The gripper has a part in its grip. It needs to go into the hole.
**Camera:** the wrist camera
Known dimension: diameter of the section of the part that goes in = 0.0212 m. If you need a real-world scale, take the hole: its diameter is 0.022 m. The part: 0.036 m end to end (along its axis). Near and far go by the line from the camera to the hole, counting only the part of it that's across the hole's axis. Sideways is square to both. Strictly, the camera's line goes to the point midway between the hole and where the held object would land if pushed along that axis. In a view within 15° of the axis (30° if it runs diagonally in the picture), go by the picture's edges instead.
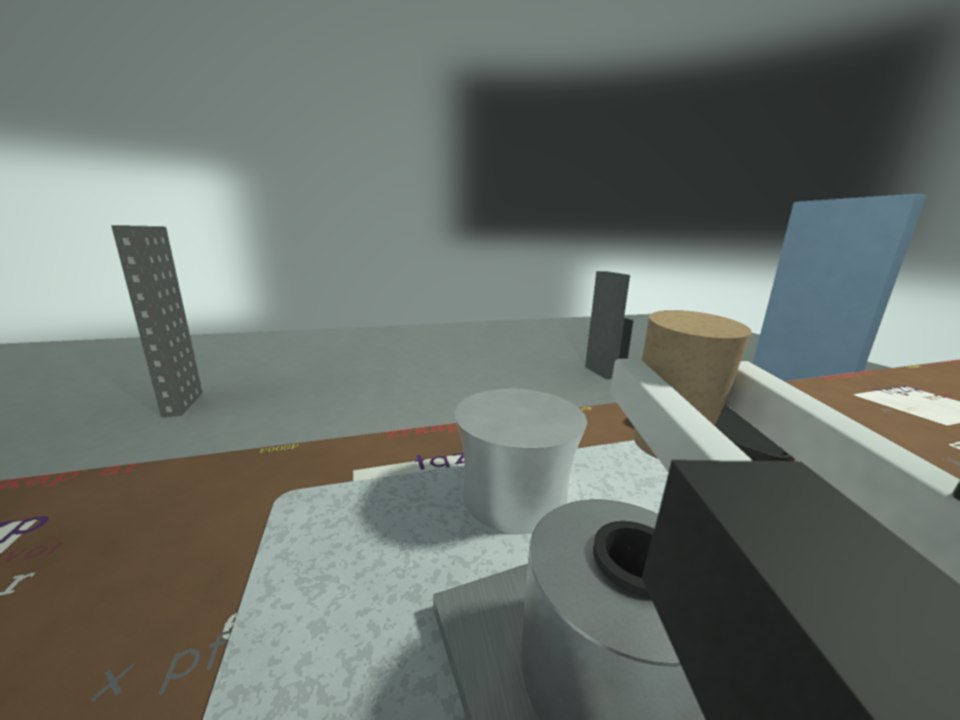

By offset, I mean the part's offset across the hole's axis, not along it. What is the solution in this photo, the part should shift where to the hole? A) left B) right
A
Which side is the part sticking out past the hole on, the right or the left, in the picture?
right
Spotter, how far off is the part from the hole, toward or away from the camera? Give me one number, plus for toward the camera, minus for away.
+5 mm
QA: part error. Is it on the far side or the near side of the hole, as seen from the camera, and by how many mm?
Near side, 5 mm
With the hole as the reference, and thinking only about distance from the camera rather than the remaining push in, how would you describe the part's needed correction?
Further from the camera
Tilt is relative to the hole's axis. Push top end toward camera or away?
away
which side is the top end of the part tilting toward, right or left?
right
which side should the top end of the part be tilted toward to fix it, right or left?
left
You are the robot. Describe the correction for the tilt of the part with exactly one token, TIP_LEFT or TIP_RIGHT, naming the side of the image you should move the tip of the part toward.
TIP_RIGHT
